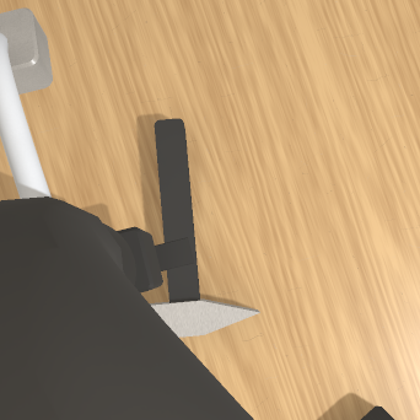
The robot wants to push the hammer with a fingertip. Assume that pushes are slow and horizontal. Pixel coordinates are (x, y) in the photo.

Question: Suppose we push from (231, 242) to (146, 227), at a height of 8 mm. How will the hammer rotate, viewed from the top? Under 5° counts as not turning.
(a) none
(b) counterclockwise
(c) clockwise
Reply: b
